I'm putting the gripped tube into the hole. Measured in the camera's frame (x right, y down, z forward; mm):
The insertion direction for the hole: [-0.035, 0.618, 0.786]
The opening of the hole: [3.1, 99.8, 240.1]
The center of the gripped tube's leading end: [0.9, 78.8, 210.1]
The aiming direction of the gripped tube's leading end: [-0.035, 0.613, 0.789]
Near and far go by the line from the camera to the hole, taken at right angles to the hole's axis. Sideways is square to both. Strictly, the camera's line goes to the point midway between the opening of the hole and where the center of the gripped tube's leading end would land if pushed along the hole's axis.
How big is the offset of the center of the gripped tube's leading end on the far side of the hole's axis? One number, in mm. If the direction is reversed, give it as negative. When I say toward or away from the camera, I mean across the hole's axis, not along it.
-2.5

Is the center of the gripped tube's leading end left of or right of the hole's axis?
Left

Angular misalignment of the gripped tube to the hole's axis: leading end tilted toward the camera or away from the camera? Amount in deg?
Away, 0.3°
